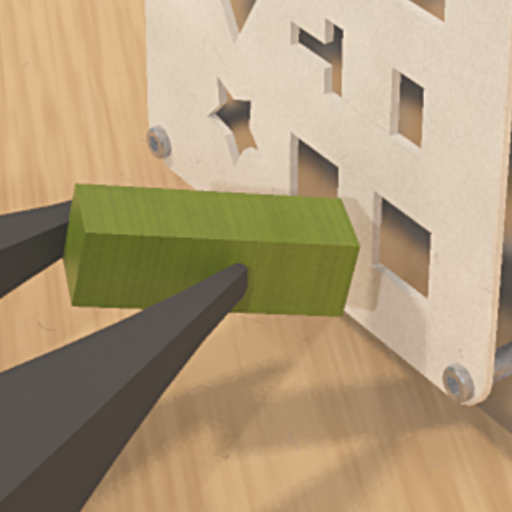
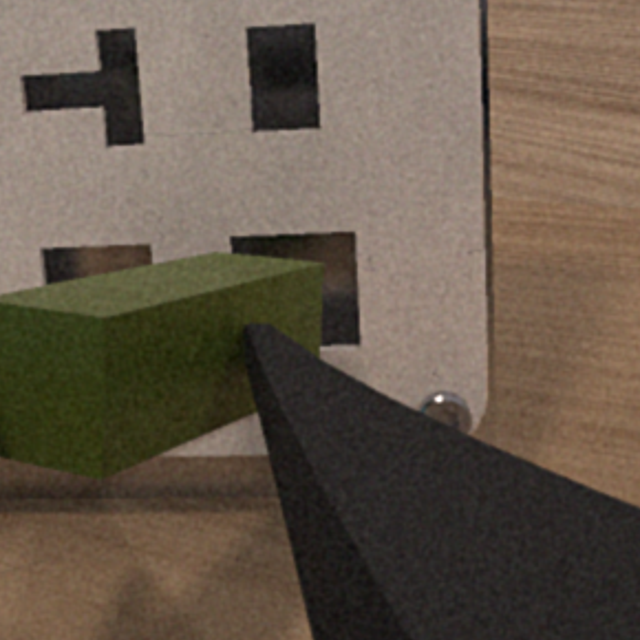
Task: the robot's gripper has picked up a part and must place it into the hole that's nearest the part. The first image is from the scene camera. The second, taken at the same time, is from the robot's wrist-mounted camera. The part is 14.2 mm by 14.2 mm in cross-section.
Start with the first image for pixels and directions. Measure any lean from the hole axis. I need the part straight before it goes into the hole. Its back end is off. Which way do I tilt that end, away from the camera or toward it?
Toward the camera.
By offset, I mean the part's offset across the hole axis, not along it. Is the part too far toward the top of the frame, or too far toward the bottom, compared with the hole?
Too far toward the top
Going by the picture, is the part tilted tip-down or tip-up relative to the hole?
tip-down
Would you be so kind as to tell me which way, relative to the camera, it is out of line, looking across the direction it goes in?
Away from the camera
